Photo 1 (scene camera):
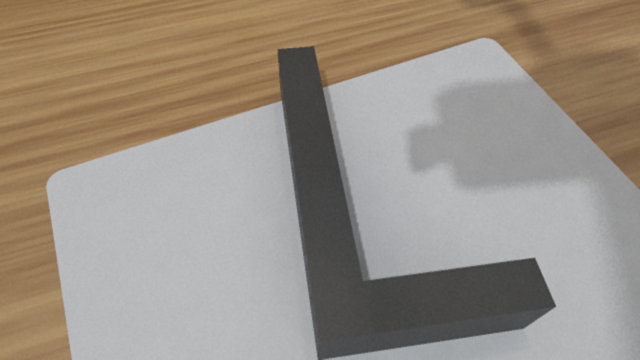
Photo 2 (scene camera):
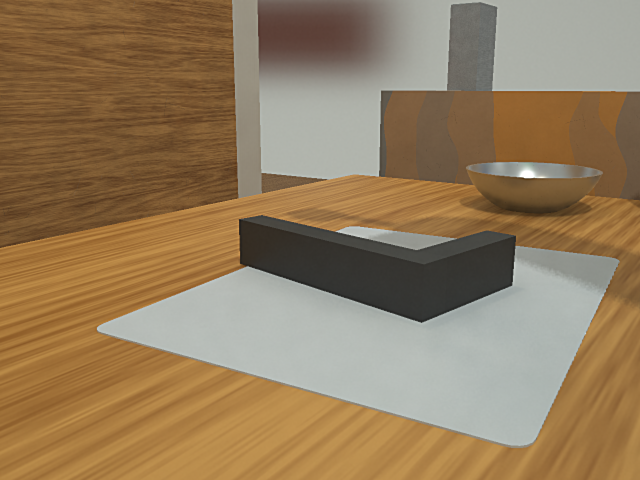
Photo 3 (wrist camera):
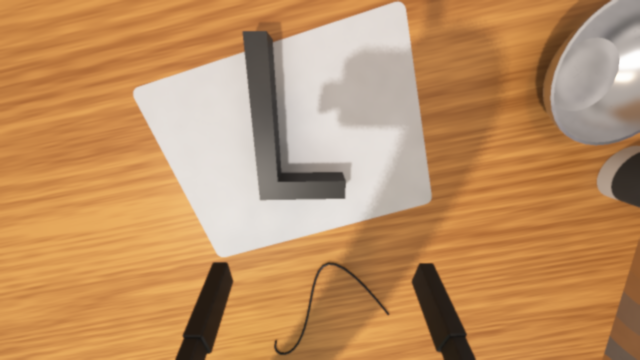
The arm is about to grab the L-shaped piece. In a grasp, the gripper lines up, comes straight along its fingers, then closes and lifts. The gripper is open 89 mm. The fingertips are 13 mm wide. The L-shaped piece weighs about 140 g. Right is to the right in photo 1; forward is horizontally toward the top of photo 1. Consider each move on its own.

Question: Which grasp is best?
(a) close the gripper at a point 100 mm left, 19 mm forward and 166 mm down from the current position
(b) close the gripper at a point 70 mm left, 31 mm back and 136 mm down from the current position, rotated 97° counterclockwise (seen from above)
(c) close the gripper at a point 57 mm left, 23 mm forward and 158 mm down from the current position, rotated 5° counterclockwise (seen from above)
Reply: (c)
